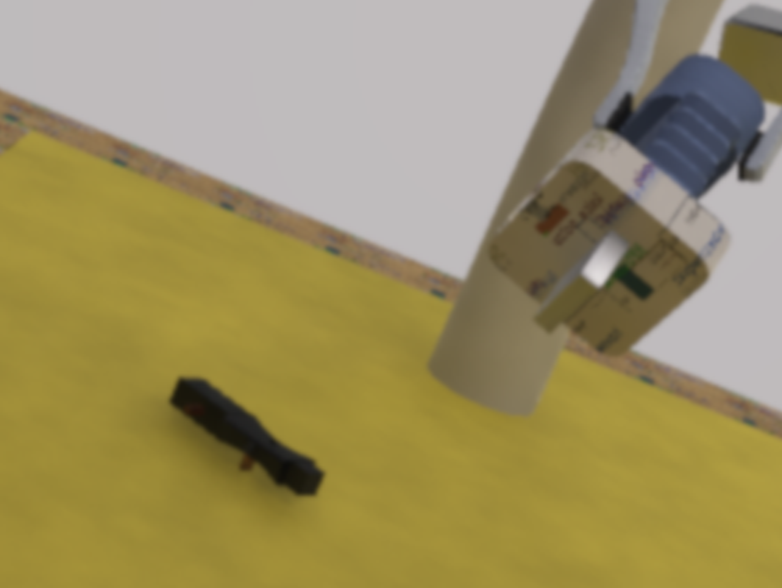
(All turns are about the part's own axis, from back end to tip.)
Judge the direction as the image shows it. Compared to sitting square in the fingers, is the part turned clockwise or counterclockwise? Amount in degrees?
Clockwise, 31.1 degrees
